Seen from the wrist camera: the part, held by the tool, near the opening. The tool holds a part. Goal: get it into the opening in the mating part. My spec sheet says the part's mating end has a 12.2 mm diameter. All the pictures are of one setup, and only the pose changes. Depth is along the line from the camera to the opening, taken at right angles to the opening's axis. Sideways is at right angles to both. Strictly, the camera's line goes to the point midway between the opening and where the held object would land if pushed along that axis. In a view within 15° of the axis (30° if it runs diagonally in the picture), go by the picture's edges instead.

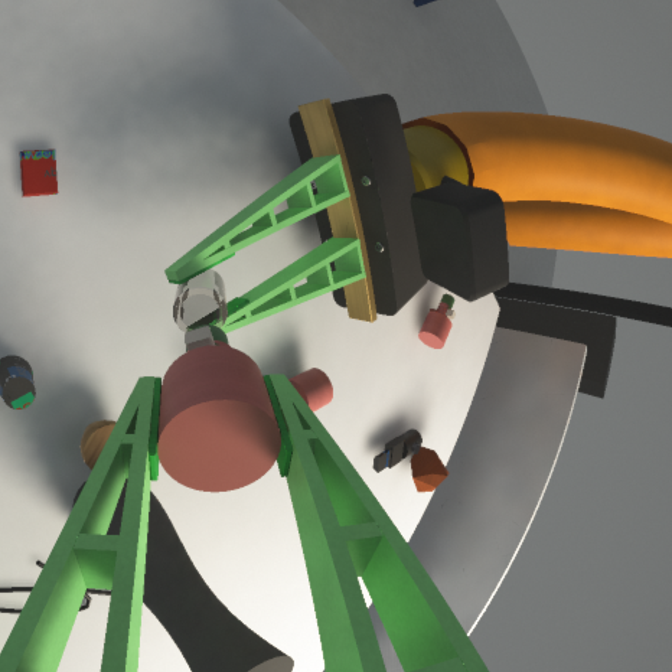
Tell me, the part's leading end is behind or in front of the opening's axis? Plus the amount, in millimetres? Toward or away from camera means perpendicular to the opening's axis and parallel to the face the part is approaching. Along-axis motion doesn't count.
In front, 1.2 mm
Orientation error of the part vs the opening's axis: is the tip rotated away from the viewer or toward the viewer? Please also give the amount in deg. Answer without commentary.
0 degrees
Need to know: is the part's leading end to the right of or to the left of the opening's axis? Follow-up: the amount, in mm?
Right, 2.5 mm
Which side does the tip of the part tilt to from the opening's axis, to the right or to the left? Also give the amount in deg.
Left, 4 degrees

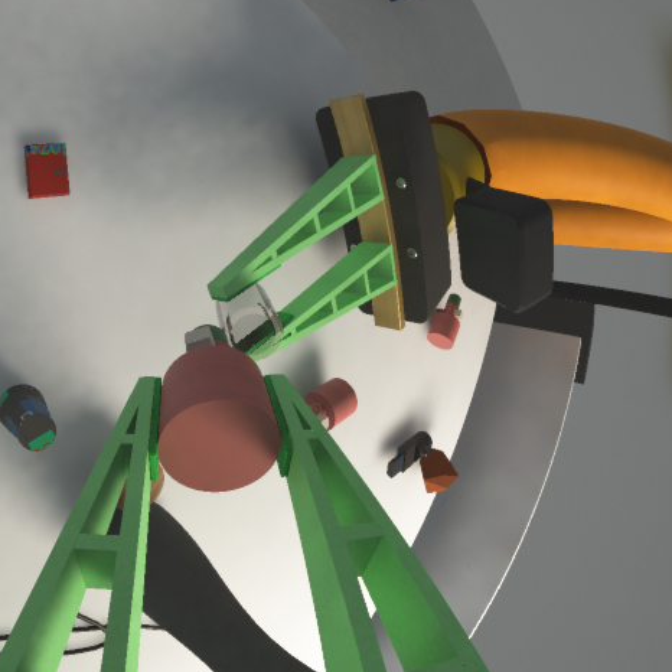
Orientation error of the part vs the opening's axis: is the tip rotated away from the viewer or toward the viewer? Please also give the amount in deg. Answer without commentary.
0 degrees
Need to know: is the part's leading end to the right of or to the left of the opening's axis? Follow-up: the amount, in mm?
Left, 13.7 mm
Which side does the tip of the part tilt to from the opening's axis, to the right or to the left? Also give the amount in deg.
0 degrees

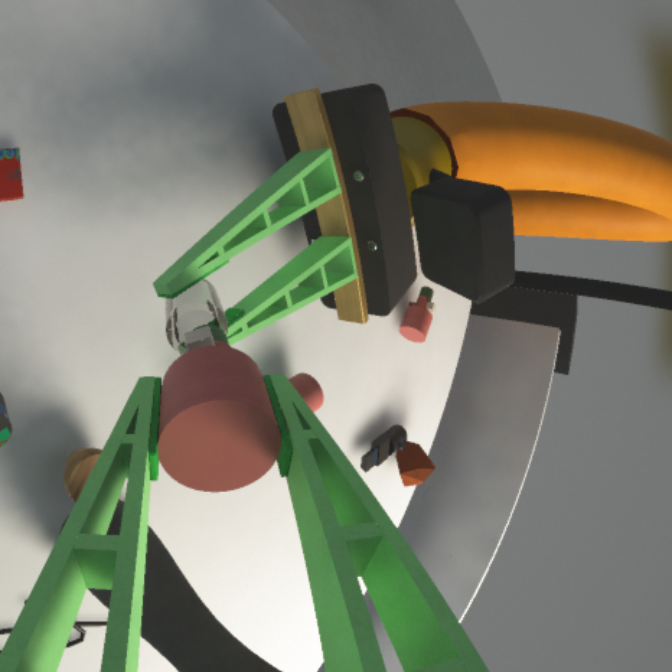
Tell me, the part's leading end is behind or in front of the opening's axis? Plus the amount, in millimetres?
Behind, 1.2 mm
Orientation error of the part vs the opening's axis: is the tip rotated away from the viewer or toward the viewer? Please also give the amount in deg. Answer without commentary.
Away, 1 degree
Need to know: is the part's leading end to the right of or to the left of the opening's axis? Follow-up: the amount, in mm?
Right, 2.1 mm
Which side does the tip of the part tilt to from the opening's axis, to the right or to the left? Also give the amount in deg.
Right, 2 degrees

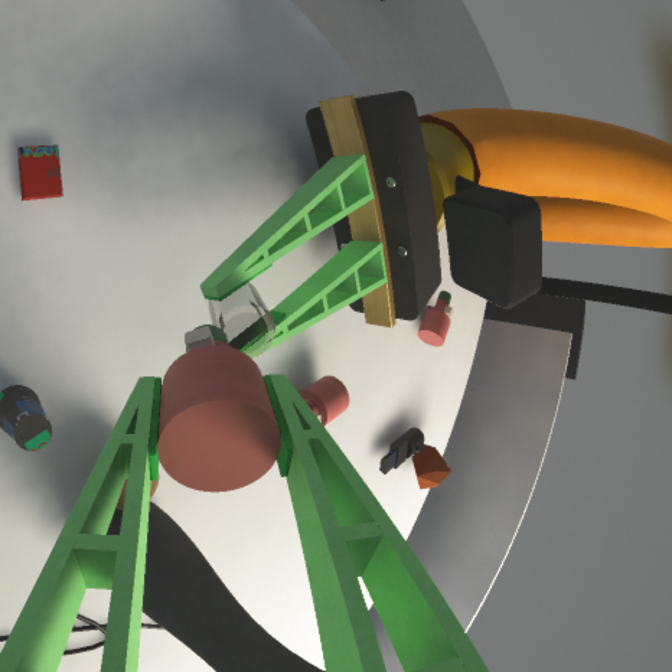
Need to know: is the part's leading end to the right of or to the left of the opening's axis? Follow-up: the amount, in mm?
Left, 11.8 mm
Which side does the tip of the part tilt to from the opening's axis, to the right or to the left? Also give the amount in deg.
Right, 1 degree

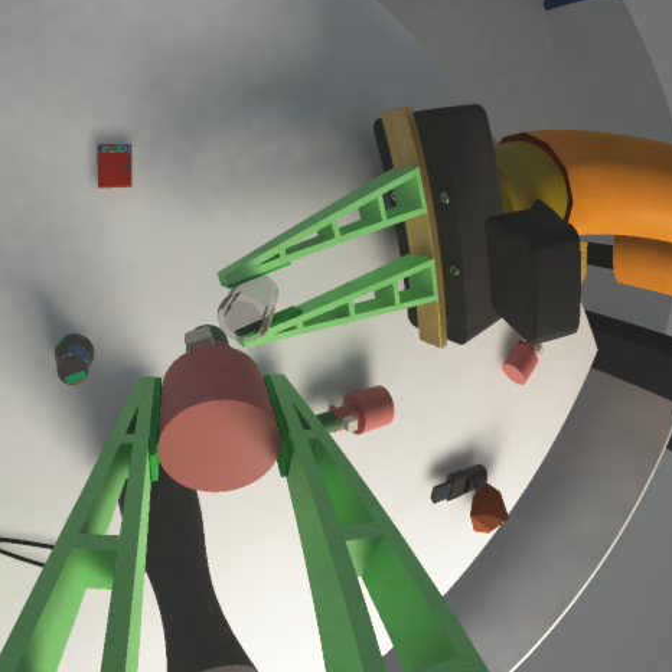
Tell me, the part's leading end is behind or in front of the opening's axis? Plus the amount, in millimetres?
In front, 2.5 mm
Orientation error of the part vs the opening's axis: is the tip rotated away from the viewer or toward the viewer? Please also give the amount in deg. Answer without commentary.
Away, 10 degrees
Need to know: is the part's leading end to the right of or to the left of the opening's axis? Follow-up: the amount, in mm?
Left, 6.1 mm
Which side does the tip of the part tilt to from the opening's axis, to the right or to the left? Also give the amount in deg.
Left, 18 degrees

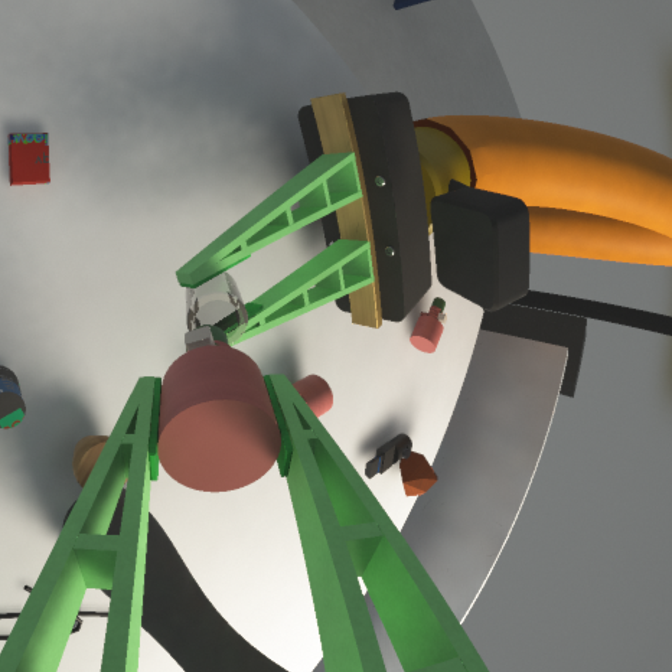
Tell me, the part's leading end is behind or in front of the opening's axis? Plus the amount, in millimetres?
Behind, 2.2 mm
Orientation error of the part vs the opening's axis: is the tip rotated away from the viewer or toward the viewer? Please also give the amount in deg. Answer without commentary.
0 degrees
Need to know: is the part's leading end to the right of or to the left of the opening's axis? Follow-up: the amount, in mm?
Left, 4.1 mm
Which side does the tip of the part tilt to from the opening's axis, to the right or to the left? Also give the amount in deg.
0 degrees

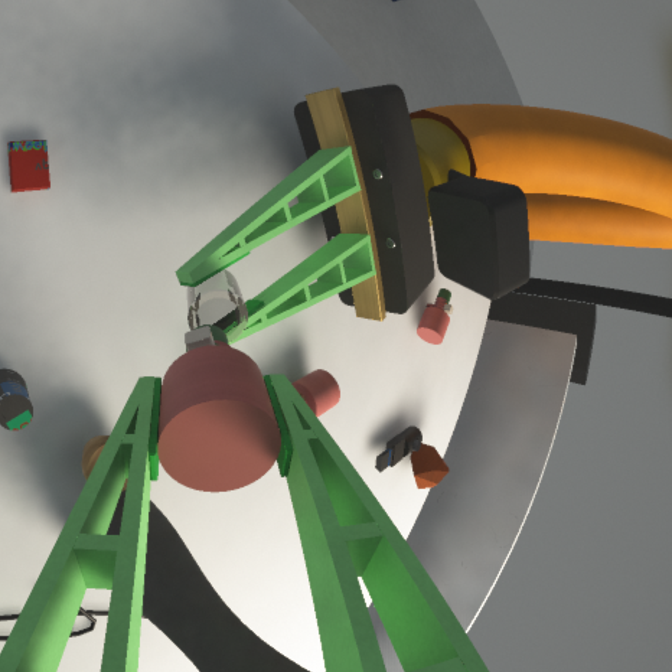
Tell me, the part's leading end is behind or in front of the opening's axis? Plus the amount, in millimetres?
Behind, 2.2 mm
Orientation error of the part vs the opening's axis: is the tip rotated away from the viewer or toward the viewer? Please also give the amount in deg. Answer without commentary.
0 degrees
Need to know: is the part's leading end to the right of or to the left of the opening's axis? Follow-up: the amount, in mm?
Left, 4.4 mm
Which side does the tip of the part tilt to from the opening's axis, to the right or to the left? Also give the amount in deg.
0 degrees
